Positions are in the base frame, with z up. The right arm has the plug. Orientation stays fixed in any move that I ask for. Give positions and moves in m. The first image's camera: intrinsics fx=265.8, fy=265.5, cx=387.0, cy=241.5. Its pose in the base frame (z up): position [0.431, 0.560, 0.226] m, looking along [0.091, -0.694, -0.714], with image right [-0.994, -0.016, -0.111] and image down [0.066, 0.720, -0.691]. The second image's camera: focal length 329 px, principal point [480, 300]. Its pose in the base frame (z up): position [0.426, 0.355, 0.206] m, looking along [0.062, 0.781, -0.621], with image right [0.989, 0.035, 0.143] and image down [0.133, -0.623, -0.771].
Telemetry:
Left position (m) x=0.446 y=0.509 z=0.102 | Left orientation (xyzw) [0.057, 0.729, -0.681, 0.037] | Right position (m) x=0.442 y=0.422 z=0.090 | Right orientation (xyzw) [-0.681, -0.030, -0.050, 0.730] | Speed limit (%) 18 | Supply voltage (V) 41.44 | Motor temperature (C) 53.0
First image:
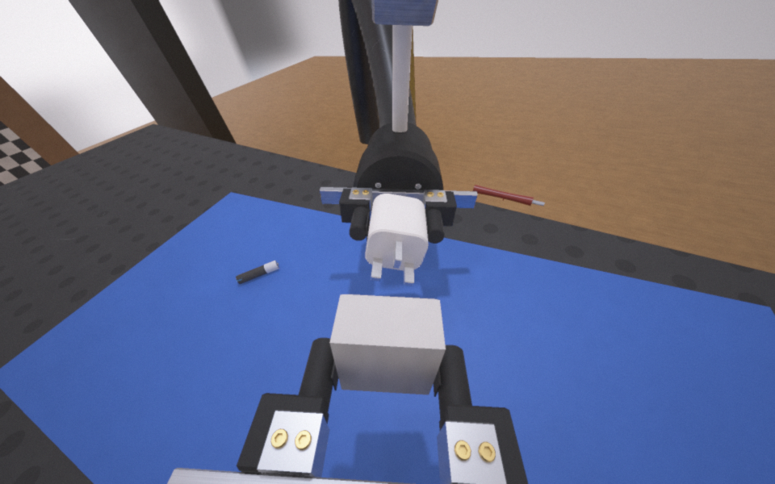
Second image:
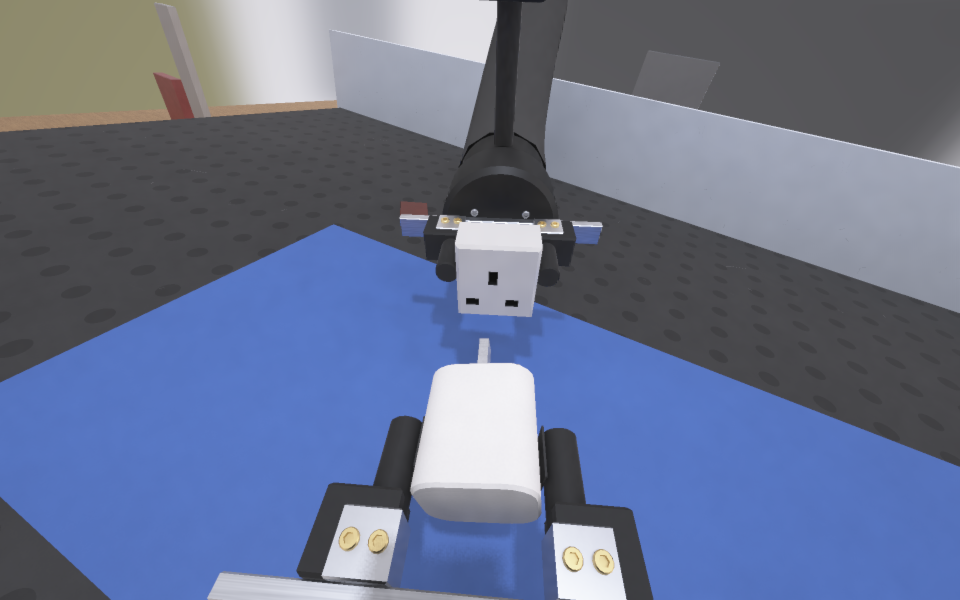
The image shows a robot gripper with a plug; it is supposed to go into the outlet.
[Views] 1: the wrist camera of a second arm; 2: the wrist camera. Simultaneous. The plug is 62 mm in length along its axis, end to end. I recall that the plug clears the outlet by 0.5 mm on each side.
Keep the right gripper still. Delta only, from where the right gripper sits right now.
x=0.000 y=0.000 z=0.000
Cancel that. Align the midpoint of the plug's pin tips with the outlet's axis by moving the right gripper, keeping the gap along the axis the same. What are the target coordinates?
x=0.442 y=0.422 z=0.095
